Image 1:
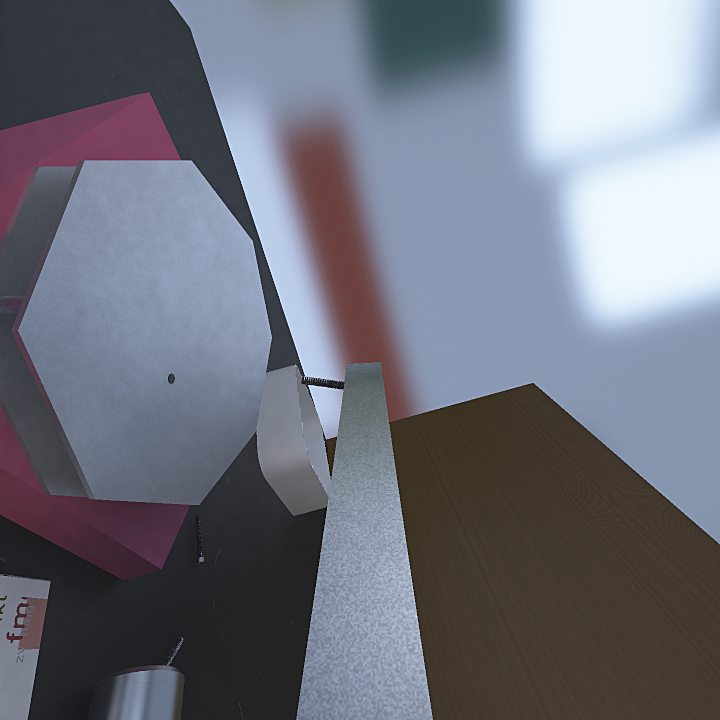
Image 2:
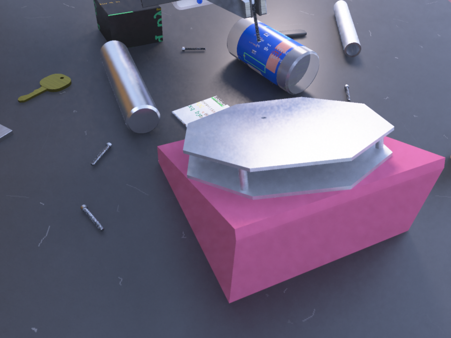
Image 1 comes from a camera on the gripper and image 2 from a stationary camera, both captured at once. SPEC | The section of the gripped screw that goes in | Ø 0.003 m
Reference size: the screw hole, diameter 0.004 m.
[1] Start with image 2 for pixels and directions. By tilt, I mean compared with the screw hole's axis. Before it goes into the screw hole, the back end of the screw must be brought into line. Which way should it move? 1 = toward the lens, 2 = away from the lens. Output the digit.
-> 1
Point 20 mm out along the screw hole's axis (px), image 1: (218, 379)
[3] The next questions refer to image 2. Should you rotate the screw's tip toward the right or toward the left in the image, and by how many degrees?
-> Toward the left, 5°
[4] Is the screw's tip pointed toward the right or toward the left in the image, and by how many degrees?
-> Toward the right, 5°
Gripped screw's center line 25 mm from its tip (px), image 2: (252, 2)
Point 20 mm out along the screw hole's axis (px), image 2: (261, 90)
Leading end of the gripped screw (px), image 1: (302, 379)
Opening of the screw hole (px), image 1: (171, 378)
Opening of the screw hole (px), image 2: (263, 117)
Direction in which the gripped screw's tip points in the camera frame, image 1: [-0.96, -0.11, 0.27]
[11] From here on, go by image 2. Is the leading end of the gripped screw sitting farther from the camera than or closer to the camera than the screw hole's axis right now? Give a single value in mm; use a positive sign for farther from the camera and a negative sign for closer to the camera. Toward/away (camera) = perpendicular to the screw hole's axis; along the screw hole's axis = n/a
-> 0
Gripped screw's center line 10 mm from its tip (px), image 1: (329, 383)
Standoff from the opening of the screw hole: 53 mm
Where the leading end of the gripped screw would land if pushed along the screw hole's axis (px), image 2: (264, 117)
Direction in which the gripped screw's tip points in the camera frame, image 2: [0.19, 0.92, 0.33]
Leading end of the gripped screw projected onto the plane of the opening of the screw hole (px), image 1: (170, 378)
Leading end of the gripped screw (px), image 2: (259, 41)
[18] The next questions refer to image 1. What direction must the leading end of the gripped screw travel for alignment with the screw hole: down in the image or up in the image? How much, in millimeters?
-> 0 mm
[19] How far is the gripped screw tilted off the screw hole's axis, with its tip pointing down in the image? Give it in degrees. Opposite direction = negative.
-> -6
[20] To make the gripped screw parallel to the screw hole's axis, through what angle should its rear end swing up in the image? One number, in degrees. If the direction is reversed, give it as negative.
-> 6
